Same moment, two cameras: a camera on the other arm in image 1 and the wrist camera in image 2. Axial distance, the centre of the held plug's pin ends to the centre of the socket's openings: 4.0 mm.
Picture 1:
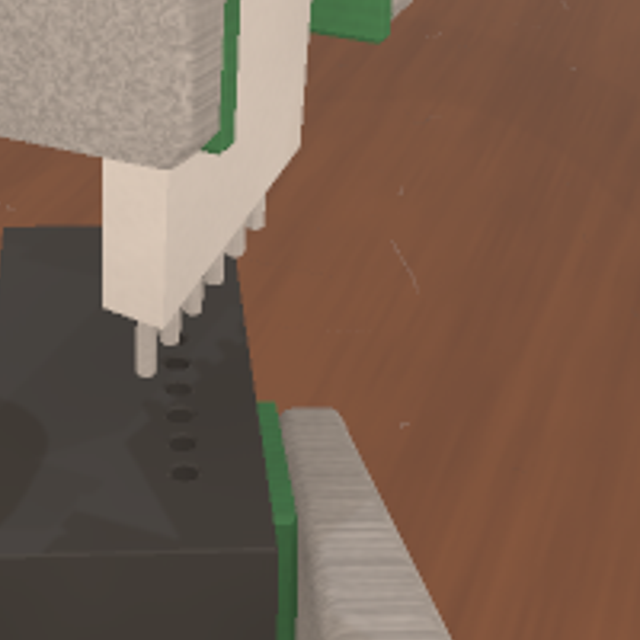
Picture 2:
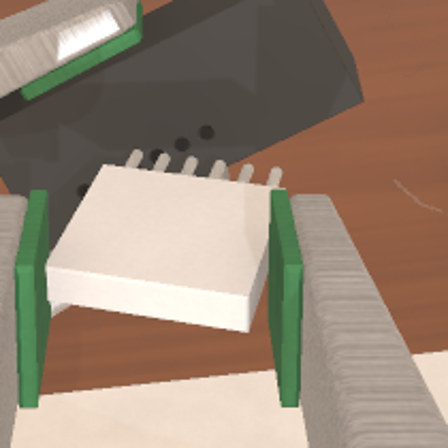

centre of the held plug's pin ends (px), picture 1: x=202, y=293
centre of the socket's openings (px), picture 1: x=179, y=400
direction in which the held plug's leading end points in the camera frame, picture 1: [-0.02, 0.83, 0.56]
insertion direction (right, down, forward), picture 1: [0.01, 0.94, 0.34]
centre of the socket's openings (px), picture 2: x=145, y=162
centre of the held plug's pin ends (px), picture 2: x=206, y=163
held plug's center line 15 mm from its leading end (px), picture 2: x=174, y=233
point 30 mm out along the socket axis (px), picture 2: x=123, y=283
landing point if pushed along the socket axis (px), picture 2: x=207, y=149
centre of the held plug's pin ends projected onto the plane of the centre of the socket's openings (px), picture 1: x=203, y=343

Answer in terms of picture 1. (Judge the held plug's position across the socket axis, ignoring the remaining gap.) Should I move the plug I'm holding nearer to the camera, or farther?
I should move it nearer.

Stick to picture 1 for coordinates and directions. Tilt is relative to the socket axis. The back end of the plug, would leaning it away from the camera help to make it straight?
Yes

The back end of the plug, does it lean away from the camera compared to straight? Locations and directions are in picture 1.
No

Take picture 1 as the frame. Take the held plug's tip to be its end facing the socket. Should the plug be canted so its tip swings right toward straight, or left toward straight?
Right

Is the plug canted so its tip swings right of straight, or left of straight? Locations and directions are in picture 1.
Left

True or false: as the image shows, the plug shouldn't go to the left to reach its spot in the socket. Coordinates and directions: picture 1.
False

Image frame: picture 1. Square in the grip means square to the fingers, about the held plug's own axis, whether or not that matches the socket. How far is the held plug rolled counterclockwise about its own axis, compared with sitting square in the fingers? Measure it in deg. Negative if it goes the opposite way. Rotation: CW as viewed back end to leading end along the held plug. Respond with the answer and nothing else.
1

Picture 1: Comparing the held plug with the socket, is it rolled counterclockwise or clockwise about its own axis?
clockwise
